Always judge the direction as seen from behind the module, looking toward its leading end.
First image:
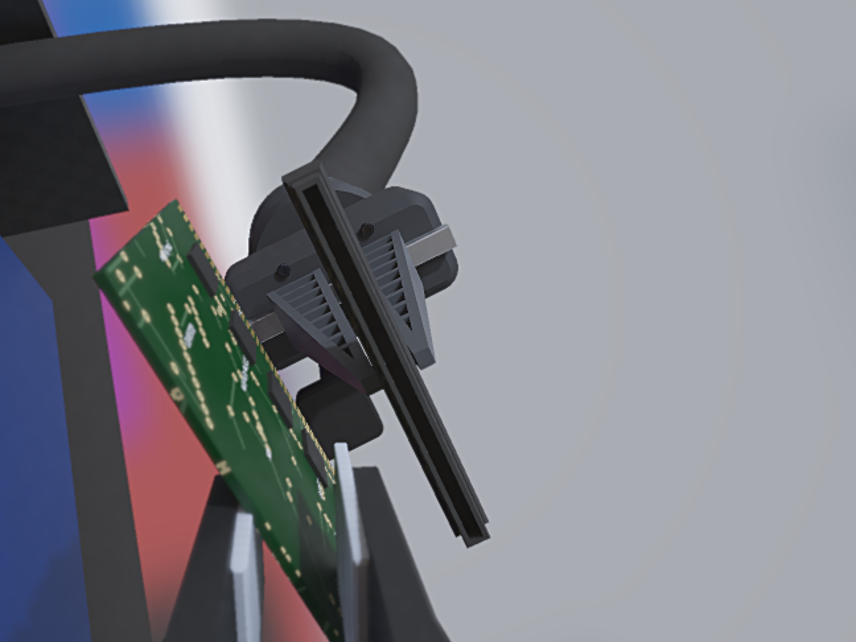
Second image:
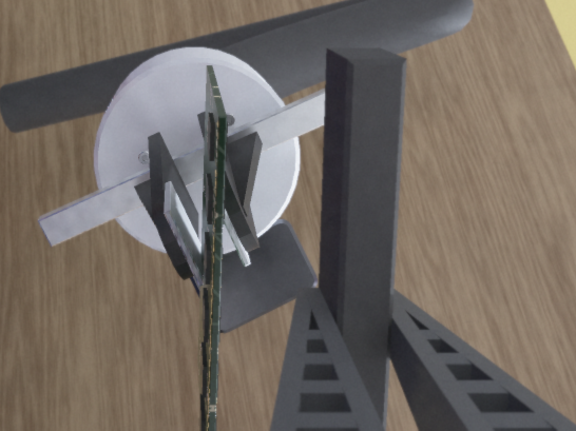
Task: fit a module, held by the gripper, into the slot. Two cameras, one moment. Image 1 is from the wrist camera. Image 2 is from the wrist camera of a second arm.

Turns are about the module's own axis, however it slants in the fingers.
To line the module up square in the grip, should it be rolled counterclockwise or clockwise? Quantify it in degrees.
Clockwise, 26°
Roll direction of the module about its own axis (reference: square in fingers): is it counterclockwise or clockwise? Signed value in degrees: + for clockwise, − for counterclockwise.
-26
